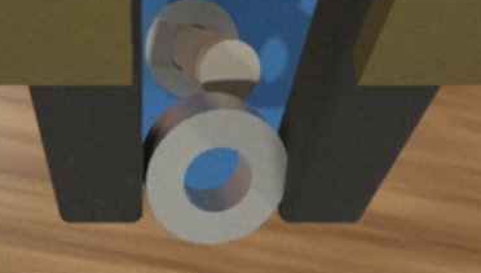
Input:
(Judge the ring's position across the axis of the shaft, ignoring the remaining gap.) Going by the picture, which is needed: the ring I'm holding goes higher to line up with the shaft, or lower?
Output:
higher

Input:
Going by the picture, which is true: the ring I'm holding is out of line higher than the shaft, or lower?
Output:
lower

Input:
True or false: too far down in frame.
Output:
True

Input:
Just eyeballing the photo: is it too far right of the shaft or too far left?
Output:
It's too far left.

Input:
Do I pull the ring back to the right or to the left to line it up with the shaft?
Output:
right

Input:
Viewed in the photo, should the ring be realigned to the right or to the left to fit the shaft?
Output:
Right

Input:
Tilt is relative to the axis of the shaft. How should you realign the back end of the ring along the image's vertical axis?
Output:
Tilt it up

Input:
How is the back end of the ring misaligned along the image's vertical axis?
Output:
Tilted down

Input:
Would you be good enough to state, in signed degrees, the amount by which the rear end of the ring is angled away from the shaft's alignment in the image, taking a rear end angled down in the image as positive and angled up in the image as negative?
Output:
+9°

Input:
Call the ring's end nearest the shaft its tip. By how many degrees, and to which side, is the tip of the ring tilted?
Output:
4° to the left

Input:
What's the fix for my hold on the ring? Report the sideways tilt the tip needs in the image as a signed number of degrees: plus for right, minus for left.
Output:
4°
